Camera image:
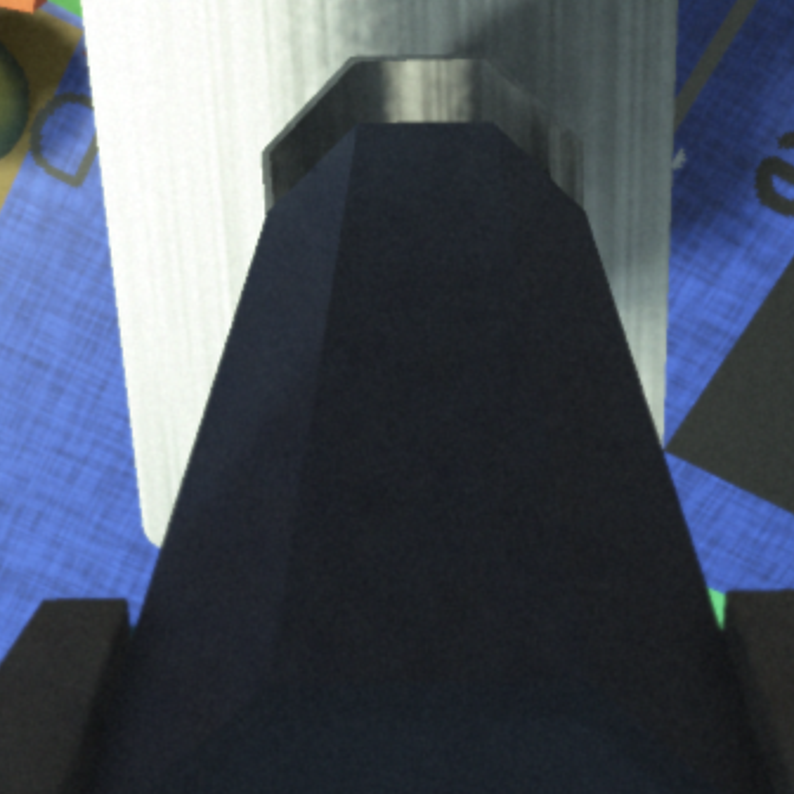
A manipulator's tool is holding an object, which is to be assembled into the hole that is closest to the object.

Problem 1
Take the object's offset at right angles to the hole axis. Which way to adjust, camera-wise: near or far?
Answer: Near.
